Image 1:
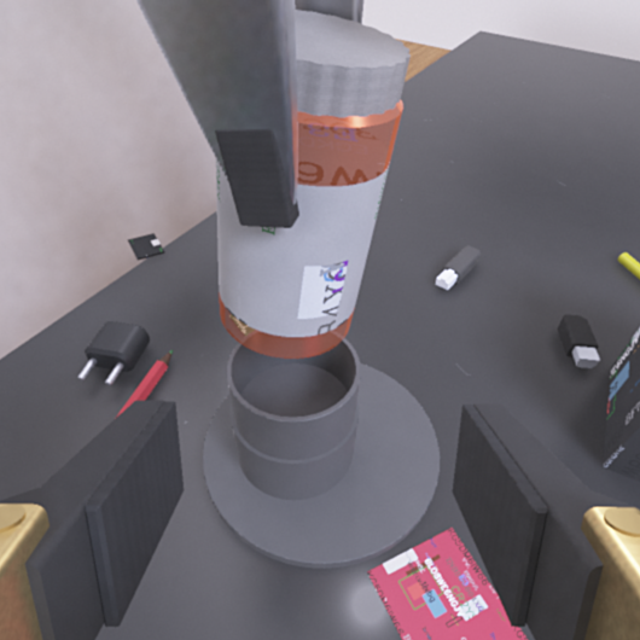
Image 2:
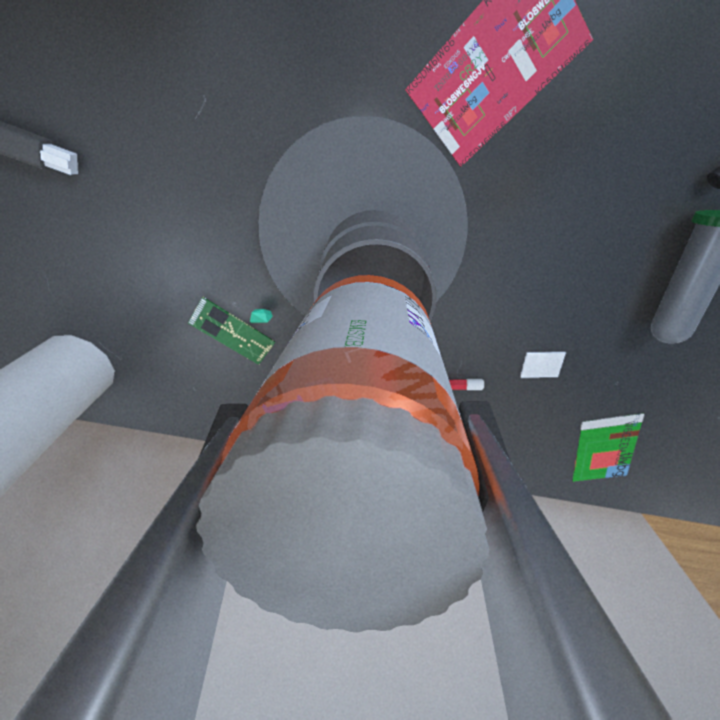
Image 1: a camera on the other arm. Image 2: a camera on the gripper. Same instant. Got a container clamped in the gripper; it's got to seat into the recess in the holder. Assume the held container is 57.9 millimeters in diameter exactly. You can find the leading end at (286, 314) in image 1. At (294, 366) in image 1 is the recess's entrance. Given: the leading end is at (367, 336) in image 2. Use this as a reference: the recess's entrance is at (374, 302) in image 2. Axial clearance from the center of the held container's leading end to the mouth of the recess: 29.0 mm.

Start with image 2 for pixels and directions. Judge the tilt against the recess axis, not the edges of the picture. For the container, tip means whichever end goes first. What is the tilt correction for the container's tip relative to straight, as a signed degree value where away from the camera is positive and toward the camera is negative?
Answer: -6°
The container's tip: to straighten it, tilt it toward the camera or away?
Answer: Toward, by 6°.
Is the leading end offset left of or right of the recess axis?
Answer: left
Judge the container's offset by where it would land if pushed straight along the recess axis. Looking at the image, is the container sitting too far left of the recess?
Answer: Yes
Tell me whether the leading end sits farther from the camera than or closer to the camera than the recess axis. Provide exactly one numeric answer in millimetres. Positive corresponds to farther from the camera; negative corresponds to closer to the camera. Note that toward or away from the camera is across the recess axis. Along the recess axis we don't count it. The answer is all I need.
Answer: +5
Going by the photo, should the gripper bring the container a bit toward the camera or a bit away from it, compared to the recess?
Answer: A bit toward the camera, 5 mm.
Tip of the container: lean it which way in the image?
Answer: Left
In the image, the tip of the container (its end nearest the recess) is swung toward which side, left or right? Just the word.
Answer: right
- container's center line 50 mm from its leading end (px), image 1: (297, 213)
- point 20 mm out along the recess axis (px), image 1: (293, 336)
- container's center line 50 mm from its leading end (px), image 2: (360, 393)
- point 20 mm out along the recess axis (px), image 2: (375, 319)
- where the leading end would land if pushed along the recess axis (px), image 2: (367, 311)
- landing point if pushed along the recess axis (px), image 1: (287, 358)
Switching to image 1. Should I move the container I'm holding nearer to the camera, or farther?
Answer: I should move it nearer.
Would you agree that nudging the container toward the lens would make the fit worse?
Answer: No
